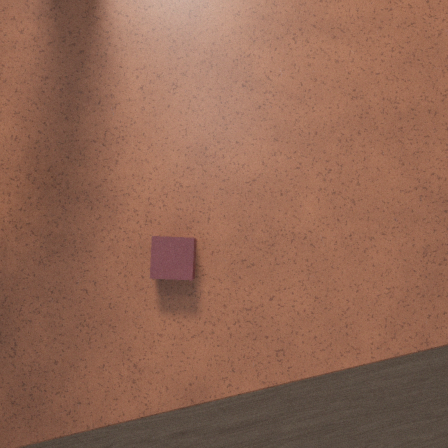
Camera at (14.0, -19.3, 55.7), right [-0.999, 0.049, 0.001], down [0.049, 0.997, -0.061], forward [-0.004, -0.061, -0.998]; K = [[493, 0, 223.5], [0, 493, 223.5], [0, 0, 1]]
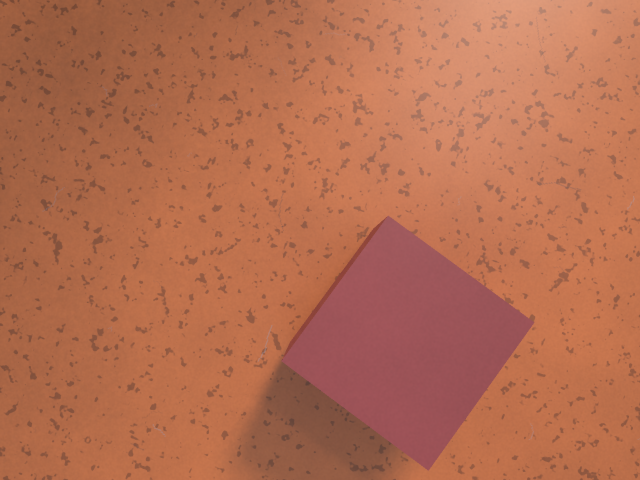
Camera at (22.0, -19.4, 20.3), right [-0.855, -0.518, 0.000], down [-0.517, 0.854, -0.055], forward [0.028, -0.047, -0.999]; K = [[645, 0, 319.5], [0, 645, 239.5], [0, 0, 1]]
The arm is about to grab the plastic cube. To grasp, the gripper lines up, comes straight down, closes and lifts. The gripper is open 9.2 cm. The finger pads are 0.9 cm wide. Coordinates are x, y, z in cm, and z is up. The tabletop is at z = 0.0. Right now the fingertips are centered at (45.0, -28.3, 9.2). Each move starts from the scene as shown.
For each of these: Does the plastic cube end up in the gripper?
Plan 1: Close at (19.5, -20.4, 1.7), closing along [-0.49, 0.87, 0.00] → Yes
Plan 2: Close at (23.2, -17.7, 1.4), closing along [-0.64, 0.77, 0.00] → No
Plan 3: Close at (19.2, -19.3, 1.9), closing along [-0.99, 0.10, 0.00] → Yes
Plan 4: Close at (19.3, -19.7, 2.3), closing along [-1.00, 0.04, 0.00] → Yes
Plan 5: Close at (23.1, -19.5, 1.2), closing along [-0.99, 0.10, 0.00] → No
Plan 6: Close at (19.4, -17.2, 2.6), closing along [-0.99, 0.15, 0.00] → Yes
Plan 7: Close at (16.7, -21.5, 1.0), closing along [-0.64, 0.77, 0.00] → No
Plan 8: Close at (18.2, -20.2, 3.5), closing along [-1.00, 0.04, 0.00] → Yes
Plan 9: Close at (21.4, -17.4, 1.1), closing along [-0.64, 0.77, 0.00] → No
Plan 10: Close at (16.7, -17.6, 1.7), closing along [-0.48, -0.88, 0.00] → No
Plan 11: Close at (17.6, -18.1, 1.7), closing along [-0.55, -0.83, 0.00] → No
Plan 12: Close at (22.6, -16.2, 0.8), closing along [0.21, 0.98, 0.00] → No
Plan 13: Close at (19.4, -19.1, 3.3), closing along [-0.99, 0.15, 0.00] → Yes
